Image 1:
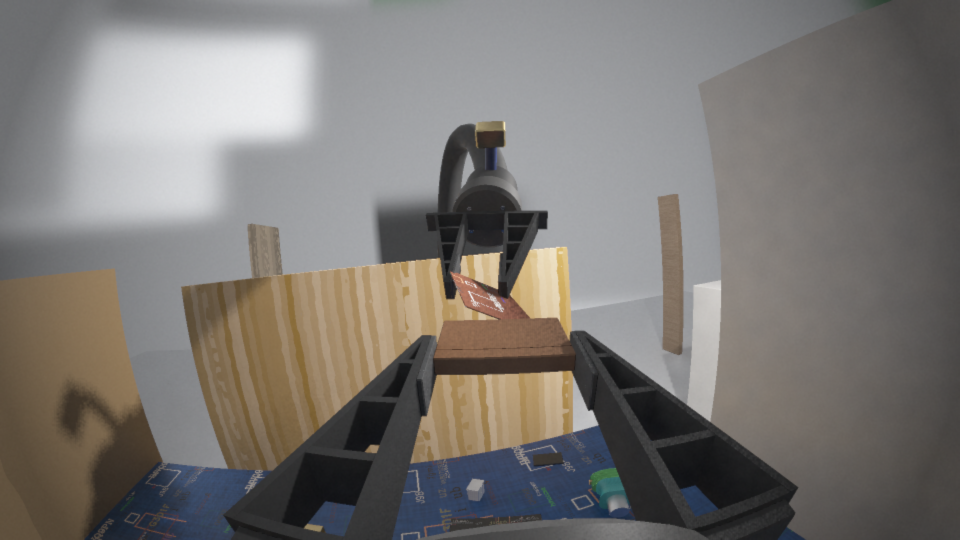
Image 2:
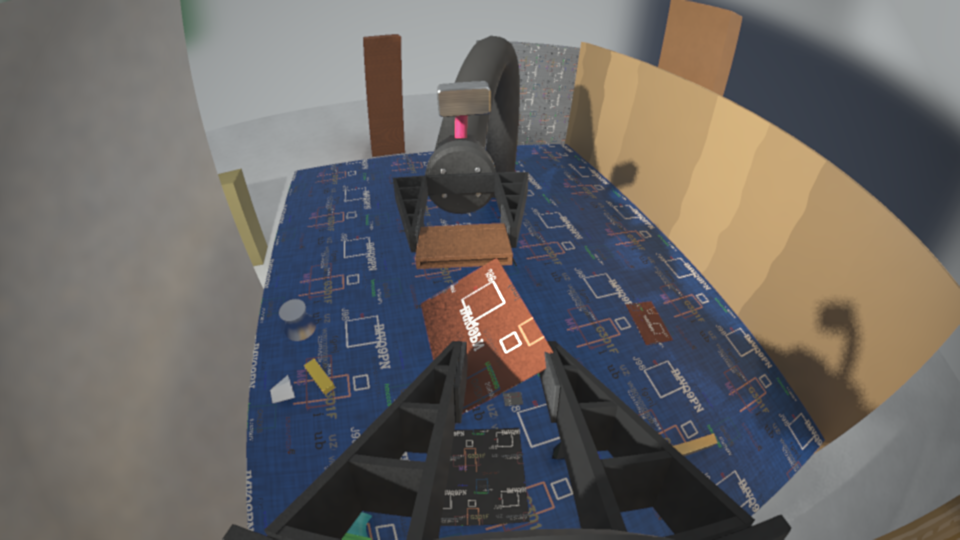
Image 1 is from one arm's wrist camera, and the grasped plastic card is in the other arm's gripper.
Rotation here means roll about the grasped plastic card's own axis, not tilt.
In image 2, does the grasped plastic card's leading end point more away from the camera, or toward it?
away
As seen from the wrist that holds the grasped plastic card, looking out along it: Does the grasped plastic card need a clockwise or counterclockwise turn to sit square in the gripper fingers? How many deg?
clockwise, 27 deg
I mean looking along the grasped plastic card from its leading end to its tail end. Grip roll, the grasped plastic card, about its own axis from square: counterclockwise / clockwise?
clockwise
